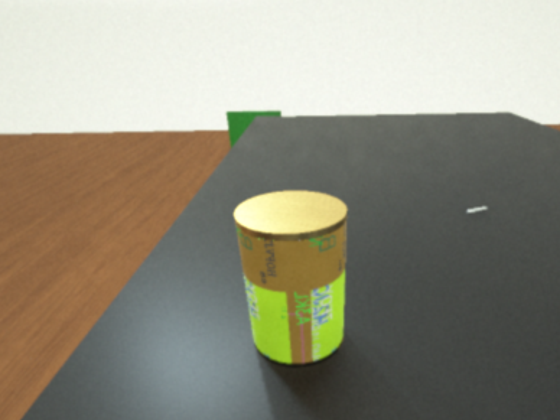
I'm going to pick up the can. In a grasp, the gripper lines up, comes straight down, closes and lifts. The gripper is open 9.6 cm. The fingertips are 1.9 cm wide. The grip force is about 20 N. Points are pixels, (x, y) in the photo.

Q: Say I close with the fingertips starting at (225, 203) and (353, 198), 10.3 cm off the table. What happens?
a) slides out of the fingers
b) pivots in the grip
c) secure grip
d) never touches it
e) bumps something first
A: a
